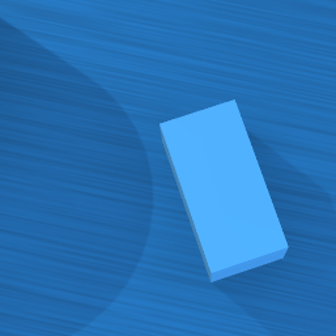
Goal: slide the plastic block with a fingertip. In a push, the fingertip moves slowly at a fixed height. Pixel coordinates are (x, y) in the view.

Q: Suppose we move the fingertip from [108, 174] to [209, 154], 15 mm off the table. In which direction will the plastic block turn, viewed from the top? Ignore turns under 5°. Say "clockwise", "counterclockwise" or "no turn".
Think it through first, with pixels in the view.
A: In the view, it goes mostly right.
The center of mass is at [222, 192].
The push's line passes above the center of mass.
Pushing right, above the center of mass, turns it clockwise.
Answer: clockwise
